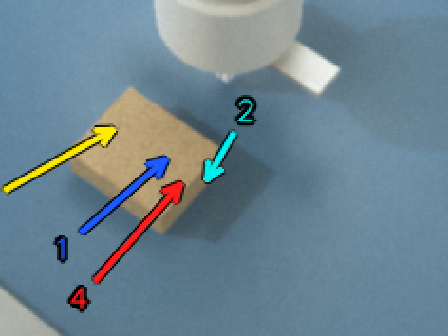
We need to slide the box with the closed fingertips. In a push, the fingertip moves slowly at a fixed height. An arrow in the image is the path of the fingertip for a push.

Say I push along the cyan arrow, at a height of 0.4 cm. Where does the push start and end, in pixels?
From [233, 134] to [207, 179]

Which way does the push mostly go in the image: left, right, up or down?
down

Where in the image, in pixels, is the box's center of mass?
[145, 159]

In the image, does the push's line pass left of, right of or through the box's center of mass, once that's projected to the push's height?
Right of it

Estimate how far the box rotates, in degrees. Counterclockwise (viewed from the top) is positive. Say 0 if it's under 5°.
-20
